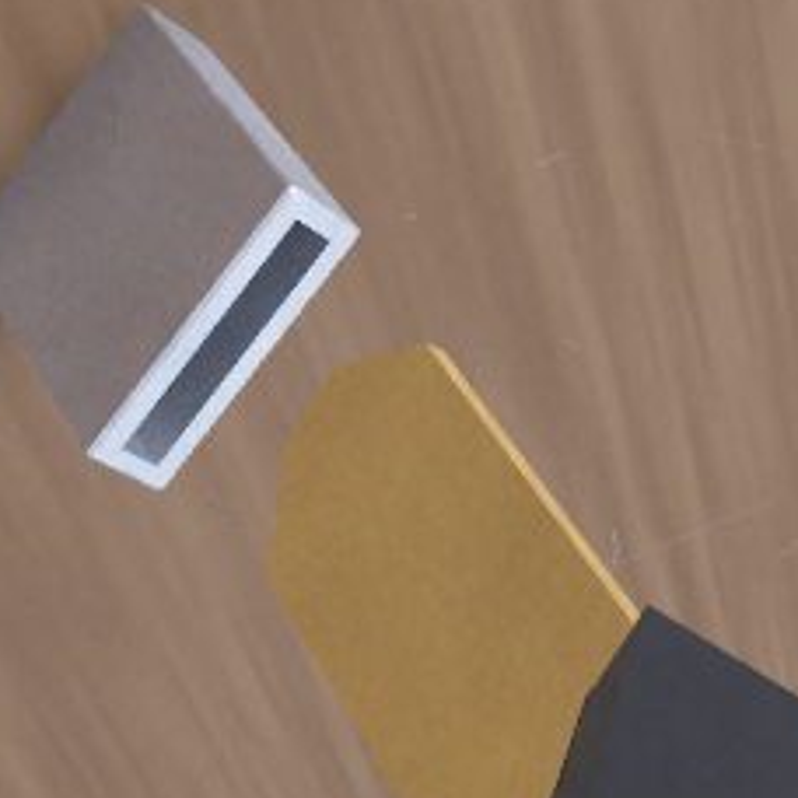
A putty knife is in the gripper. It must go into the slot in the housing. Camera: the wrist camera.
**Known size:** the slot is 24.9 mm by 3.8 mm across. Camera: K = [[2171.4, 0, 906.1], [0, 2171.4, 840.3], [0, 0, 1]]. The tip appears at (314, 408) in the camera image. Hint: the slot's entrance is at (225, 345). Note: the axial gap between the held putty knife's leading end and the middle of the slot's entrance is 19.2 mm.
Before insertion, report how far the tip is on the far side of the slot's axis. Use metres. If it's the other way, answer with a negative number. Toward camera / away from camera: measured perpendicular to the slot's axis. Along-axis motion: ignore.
-0.0046

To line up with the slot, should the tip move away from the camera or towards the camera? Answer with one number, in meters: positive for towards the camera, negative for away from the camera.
-0.0046

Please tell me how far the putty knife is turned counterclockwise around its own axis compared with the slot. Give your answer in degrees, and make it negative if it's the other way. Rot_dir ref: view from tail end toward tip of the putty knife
7

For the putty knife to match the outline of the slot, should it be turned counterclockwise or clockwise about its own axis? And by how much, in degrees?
7° clockwise

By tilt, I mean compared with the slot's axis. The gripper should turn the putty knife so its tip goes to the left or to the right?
So the tip goes to the left.

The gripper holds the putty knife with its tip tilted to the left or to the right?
The tip is tilted to the right.

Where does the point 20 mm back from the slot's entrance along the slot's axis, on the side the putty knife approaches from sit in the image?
(316, 473)

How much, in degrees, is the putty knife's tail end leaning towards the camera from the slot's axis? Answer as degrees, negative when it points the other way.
-1

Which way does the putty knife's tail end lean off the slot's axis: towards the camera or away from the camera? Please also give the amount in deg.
1° away

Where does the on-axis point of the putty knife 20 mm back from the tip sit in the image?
(416, 560)

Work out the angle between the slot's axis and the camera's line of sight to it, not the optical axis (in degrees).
36

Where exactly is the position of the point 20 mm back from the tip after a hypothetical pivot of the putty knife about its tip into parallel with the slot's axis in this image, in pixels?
(420, 552)

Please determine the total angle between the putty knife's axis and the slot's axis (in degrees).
2
